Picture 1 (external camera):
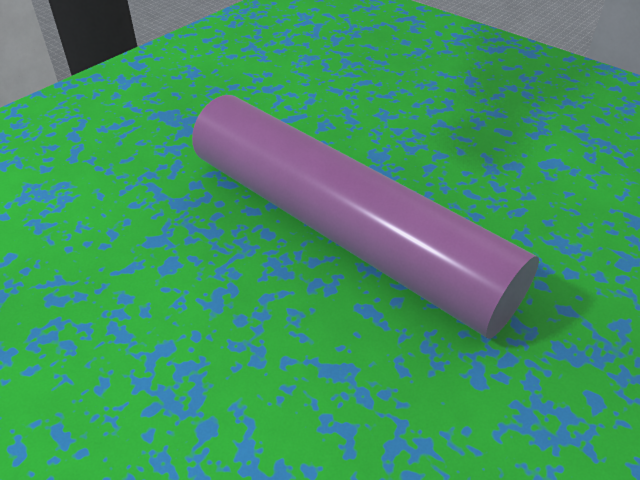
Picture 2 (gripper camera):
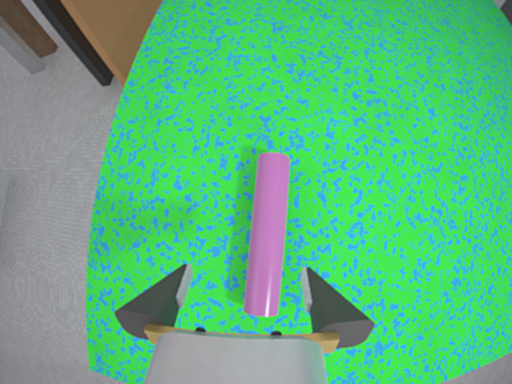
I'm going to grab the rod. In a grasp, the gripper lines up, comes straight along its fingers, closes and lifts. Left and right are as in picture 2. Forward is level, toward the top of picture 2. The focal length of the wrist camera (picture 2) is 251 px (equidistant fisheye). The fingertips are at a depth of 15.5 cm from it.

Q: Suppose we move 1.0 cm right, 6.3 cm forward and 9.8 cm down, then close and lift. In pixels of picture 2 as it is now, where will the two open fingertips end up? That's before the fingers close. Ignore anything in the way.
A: (228, 204) and (294, 204)

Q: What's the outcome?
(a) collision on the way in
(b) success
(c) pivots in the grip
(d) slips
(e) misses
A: b
